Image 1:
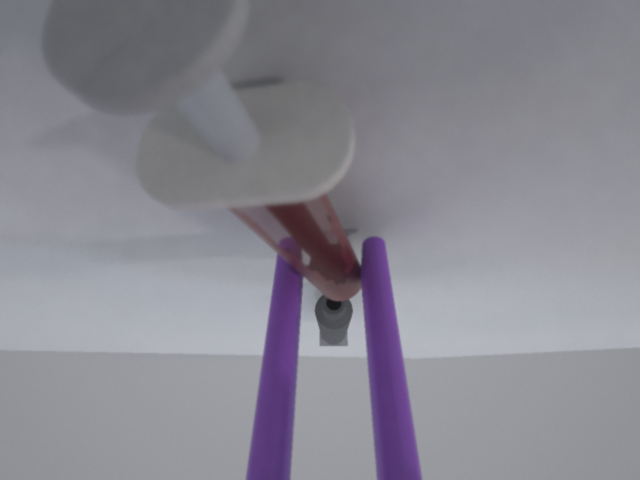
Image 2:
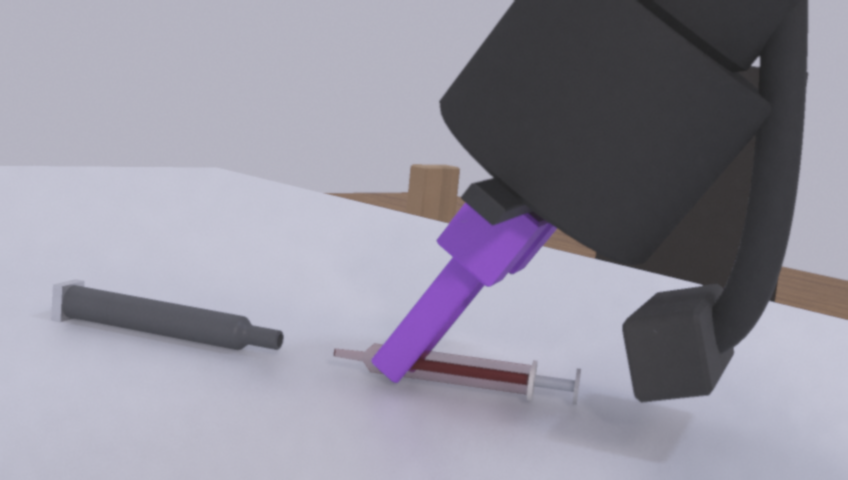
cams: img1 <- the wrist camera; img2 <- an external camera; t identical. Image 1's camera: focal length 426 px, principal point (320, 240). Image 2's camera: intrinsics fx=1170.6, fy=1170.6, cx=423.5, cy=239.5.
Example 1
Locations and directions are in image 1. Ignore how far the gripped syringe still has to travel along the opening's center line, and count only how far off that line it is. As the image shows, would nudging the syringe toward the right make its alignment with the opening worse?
Yes
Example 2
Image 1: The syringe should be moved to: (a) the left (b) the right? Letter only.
a
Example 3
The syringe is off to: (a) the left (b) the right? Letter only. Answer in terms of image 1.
b
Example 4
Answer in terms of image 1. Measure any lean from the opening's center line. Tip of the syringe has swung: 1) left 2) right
2
